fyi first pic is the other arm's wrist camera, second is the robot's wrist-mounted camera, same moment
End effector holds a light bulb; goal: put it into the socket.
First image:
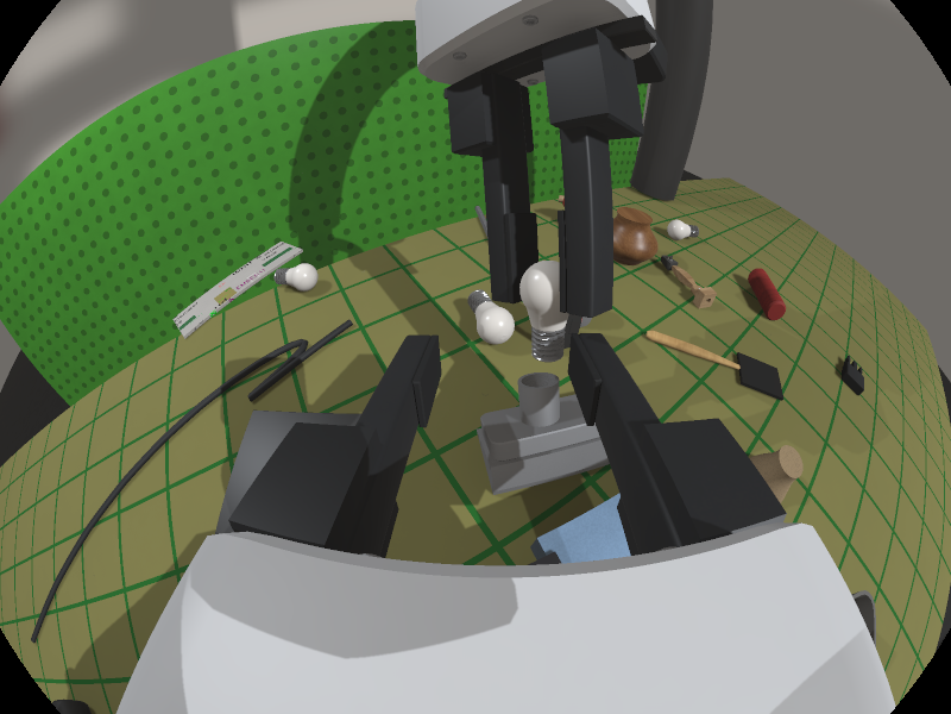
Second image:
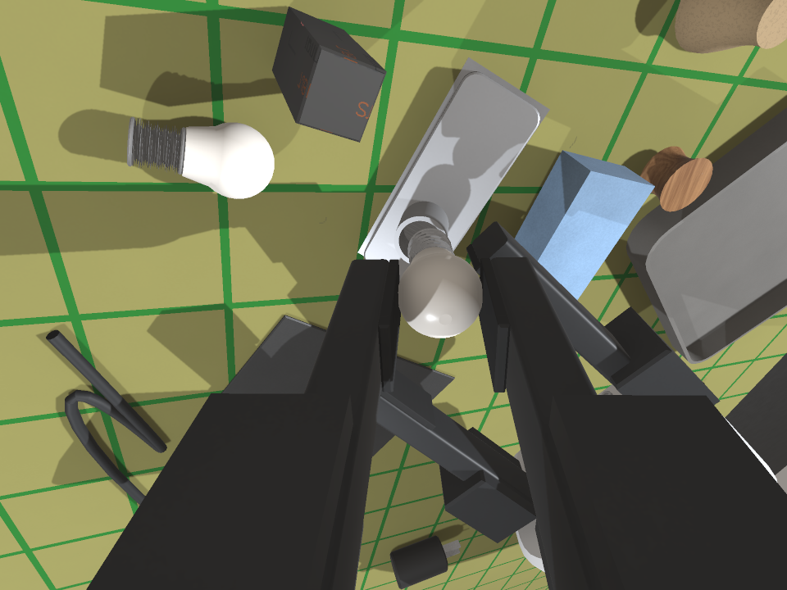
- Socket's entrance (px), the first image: [538, 380]
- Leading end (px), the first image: [547, 354]
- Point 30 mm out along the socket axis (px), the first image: [534, 312]
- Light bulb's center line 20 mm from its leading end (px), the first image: [548, 310]
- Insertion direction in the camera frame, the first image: [0.11, 0.94, 0.31]
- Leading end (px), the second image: [429, 247]
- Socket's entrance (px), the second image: [420, 241]
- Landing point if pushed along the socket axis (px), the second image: [431, 234]
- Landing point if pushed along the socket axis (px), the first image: [548, 379]
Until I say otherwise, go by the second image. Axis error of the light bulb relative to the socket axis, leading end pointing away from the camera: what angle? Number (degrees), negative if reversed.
-3
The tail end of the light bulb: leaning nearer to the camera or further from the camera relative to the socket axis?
Further
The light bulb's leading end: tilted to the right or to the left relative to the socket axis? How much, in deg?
10° left
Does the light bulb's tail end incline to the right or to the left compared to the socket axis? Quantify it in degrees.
10° right
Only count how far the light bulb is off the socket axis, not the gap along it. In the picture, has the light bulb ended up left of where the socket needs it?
No
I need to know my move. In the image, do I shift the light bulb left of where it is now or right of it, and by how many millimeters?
Left of it, 3.1 mm
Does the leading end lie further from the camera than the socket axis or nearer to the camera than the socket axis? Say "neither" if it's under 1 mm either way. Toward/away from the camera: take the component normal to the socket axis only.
Nearer
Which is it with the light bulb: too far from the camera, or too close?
Too close to the camera, 3.2 mm.
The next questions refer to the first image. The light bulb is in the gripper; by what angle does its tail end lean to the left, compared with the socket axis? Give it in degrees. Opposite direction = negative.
-4
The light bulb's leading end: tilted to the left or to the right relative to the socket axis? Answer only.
Left
